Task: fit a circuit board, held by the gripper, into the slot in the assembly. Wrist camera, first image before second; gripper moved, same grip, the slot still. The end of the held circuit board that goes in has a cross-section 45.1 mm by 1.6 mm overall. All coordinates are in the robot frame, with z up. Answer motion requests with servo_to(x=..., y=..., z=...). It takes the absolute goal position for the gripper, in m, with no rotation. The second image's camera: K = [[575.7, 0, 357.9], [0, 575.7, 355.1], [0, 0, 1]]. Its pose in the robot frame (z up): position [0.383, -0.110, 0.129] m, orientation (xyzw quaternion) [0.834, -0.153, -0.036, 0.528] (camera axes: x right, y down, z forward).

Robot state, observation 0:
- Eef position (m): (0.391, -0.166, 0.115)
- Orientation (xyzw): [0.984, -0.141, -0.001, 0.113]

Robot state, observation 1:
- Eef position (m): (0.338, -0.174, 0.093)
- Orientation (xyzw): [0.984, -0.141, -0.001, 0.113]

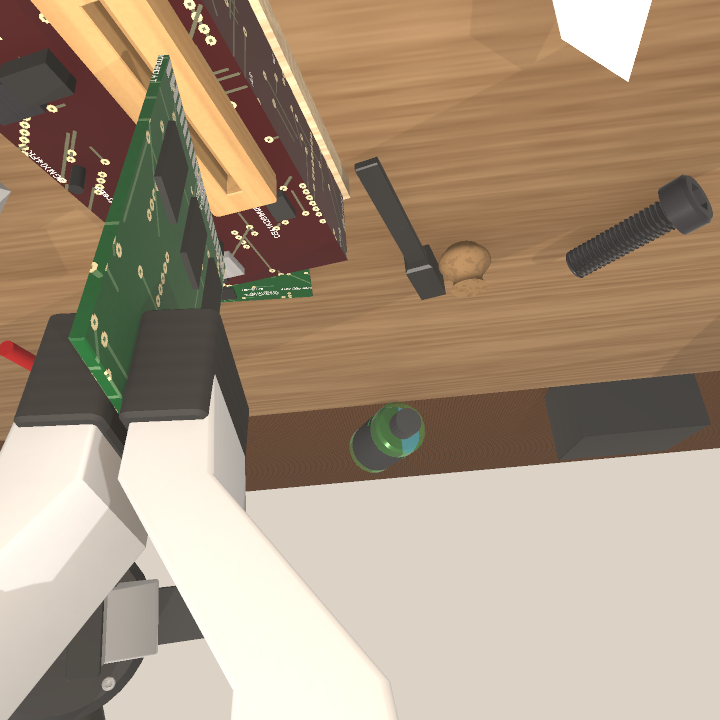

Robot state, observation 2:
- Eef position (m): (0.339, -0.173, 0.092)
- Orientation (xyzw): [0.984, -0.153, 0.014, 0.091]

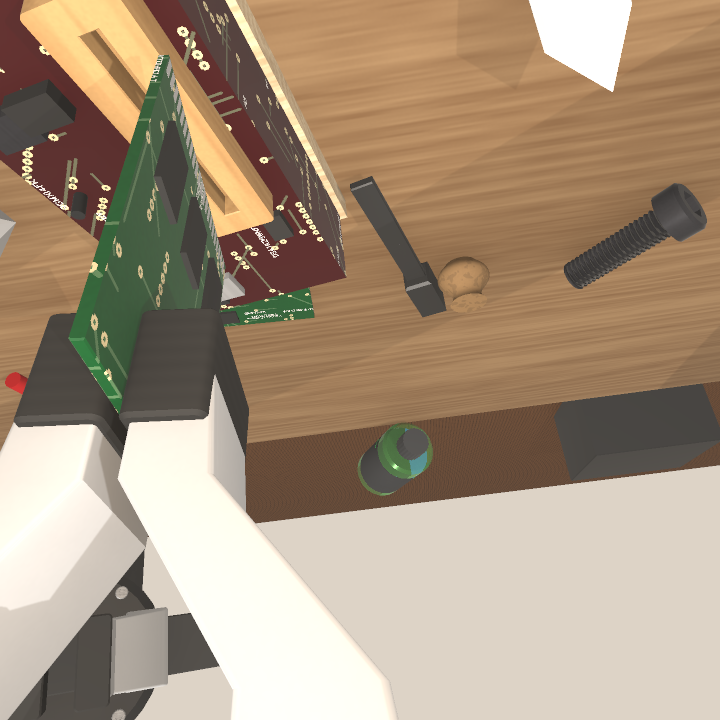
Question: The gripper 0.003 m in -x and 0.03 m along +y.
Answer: servo_to(x=0.336, y=-0.143, z=0.092)

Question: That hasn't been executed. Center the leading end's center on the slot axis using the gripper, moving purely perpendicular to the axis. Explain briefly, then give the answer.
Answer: Now at (0.339, -0.173, 0.092)
Move by (-0.006, 0.000, 0.000)
x: 0.339 - 0.006 = 0.333
y: -0.173 + 0.000 = -0.173
z: 0.092 + 0.000 = 0.092
Answer: servo_to(x=0.333, y=-0.173, z=0.092)
